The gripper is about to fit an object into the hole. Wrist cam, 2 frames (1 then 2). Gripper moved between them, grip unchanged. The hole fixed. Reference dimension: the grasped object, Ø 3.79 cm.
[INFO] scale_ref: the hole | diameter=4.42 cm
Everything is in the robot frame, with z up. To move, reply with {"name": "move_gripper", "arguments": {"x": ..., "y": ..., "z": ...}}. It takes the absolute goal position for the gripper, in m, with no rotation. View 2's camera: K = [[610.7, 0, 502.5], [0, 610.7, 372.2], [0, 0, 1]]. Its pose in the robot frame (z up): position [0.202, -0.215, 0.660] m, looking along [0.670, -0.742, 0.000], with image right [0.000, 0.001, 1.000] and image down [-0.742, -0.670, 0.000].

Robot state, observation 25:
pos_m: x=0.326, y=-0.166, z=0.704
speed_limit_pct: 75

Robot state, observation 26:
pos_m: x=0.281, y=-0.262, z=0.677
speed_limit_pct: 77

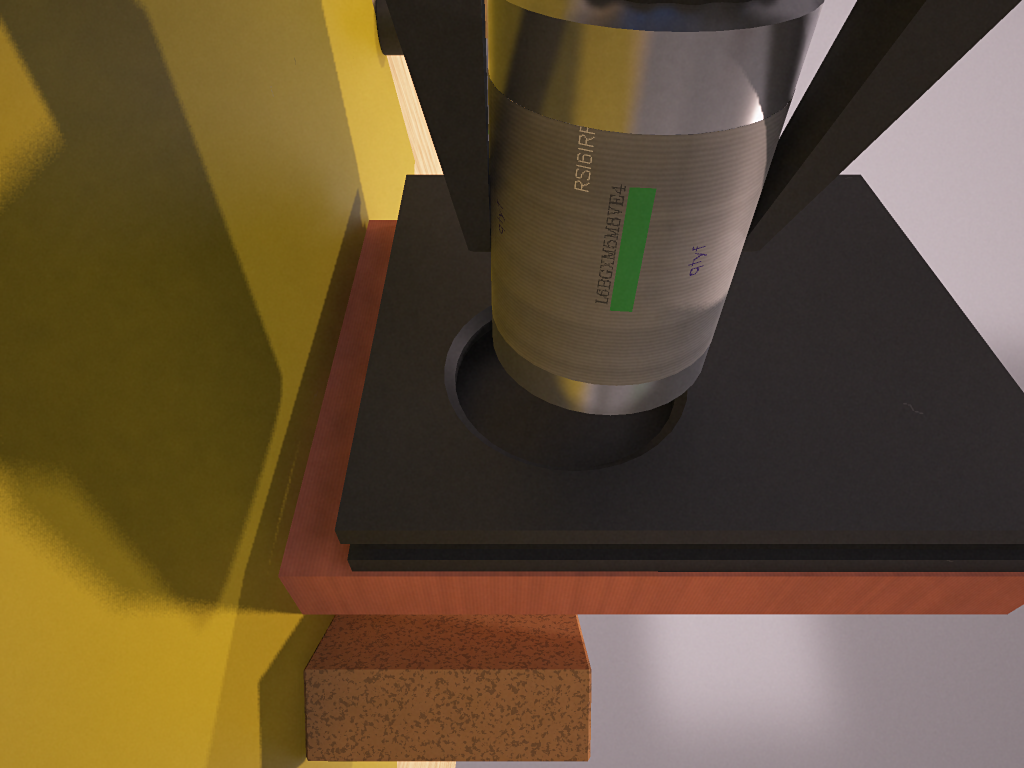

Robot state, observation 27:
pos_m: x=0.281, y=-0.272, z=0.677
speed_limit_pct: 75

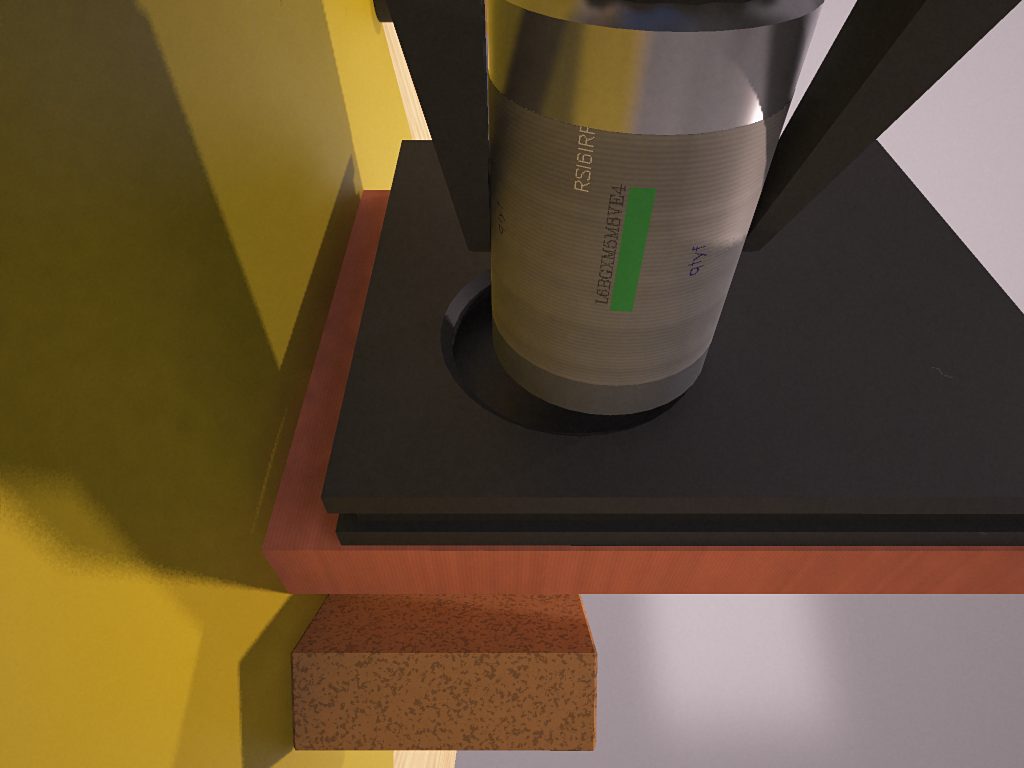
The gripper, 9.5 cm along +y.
{"name": "move_gripper", "arguments": {"x": 0.281, "y": -0.177, "z": 0.677}}
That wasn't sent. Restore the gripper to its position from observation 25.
{"name": "move_gripper", "arguments": {"x": 0.326, "y": -0.166, "z": 0.704}}
